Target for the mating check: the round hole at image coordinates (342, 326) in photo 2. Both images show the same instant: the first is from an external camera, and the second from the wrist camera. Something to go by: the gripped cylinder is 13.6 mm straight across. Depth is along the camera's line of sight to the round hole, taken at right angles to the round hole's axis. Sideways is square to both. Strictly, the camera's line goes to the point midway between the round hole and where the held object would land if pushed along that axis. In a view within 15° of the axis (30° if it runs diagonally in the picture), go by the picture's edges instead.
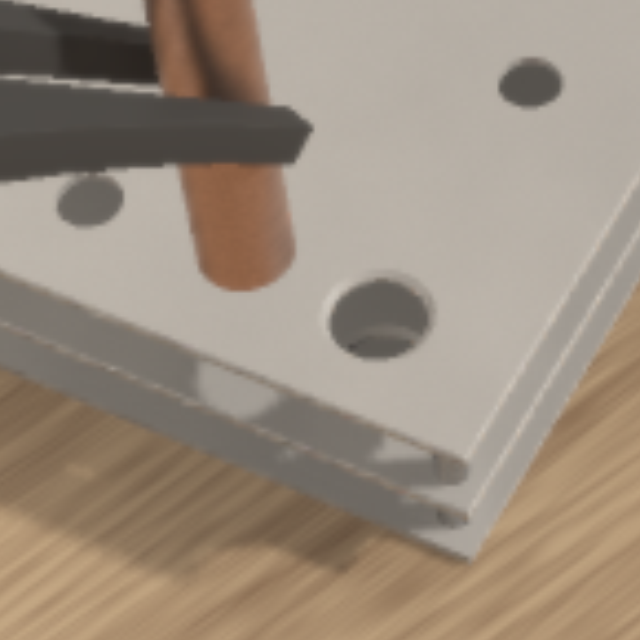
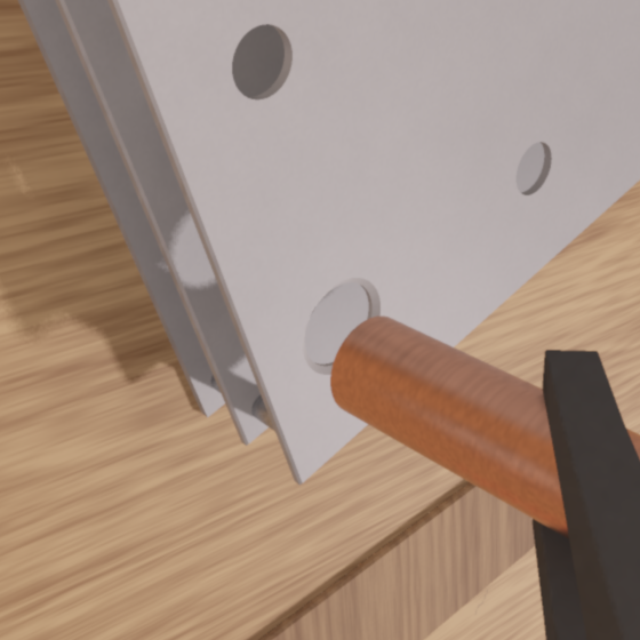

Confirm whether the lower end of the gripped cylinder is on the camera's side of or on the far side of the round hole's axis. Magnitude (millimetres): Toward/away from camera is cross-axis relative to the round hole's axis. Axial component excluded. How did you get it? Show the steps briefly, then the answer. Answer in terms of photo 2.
Photo 2: tip at (369, 364), round hole at (342, 326)
Photo 1: tip at (246, 252), round hole at (378, 315)
Let g be the gap along the axis, d the offset away from photo 2's camera, and s the offset downward in photo 2
s ≈ 2.8 mm
In photo 2 it looks 5.5 mm out along the axis: 0.77 g + 0.63 d - 0.01 s = 5.5
In photo 1 it looks -17.1 mm across the axis (right is positive): 1.0 d - 0.04 s = -17.1
Solving: g = 21.1 mm, d = -17.0 mm
Answer: Camera's side, 17.0 mm
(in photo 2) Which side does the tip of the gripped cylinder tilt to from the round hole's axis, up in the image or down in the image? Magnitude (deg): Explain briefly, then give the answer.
Tip at (369, 364)
30 mm back along its center line: (550, 458)
If it were straight, that would be at (549, 471)
The difference has a component of 11.6 px up in the image
At about 8.84 px/mm, that's 11.6 / 8.84 = 1.3 mm
Its rear end leans asin(1.3 / 30) = 2° that way, so its tip points down in the image
Answer: Down, 2 degrees
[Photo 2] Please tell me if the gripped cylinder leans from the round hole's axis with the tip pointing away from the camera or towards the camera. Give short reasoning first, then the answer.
Tip at (369, 364)
30 mm back along its center line: (550, 458)
If it were straight, that would be at (549, 471)
The difference has a component of 5.1 px towards the camera
At about 4.02 px/mm, that's 5.1 / 4.02 = 1.3 mm
Its rear end leans asin(1.3 / 30) = 2° that way, so its tip points away from the camera
Answer: Away
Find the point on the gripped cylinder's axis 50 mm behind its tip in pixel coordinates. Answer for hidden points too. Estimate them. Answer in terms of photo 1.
(199, 7)
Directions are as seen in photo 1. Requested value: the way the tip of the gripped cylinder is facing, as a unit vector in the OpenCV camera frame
[-0.02, 0.69, 0.72]
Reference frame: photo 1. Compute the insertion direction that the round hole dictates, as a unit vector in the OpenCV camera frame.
[-0.07, 0.66, 0.75]
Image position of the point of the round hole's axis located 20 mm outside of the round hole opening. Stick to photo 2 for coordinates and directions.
(435, 379)
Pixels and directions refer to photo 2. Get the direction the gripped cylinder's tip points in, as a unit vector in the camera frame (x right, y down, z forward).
[-0.70, -0.28, 0.65]
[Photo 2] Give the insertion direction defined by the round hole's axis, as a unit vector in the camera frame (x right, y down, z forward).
[-0.70, -0.34, 0.62]
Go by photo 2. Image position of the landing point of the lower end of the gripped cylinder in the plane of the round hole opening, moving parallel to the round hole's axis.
(268, 305)
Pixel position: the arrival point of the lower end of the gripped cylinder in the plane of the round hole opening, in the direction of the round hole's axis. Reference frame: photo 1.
(257, 339)
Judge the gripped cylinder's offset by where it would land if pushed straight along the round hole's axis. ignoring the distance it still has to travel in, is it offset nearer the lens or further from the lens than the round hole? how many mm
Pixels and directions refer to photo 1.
nearer the lens, 1.6 mm
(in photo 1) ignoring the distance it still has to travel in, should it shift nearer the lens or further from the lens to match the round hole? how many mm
further from the lens, 1.6 mm
